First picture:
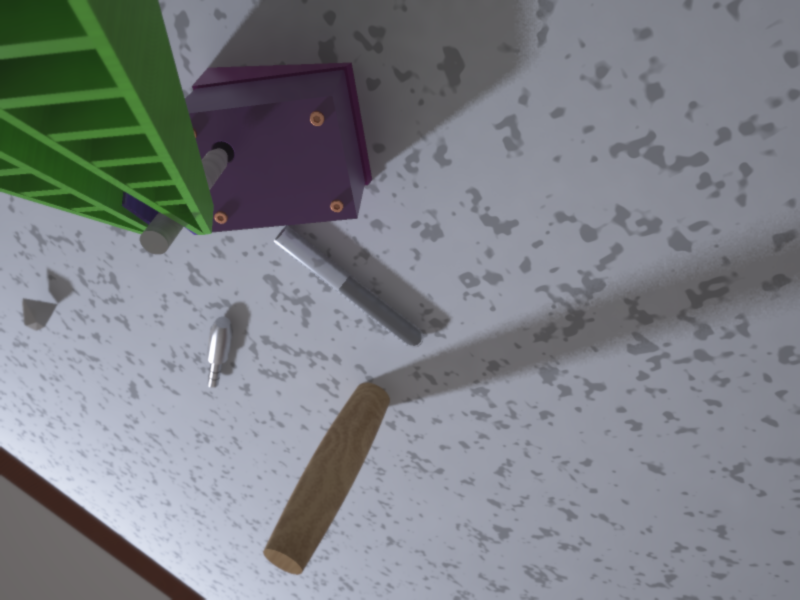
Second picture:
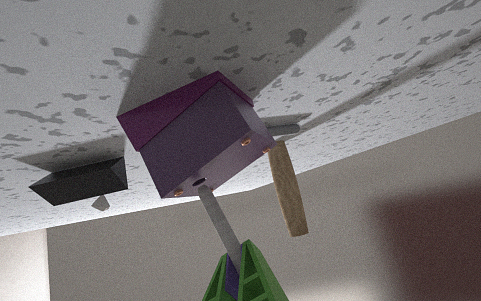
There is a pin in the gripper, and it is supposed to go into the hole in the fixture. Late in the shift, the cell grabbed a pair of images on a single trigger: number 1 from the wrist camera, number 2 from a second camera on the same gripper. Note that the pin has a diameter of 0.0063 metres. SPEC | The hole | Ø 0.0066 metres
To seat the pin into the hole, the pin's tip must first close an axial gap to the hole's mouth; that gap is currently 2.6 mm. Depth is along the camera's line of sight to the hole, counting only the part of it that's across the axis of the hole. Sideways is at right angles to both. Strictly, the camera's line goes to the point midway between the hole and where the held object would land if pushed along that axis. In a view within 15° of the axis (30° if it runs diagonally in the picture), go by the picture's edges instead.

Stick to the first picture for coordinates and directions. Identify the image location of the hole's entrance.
(223, 152)

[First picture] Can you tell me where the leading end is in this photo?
(220, 155)

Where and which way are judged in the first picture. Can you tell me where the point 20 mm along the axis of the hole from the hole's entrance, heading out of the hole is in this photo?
(200, 182)

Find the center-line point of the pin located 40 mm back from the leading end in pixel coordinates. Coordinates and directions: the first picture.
(168, 224)

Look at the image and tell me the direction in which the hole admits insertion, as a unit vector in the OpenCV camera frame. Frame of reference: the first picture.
[0.04, -0.62, 0.79]

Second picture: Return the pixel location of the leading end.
(201, 186)

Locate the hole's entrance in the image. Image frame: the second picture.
(199, 182)

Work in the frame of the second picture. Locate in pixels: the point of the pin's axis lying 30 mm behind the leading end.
(233, 248)

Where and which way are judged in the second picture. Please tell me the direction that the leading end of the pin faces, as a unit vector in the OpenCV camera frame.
[-0.50, -0.81, 0.32]

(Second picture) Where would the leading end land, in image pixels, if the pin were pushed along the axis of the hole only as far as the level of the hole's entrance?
(199, 182)

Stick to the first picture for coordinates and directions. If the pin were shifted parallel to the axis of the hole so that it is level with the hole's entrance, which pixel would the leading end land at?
(222, 151)
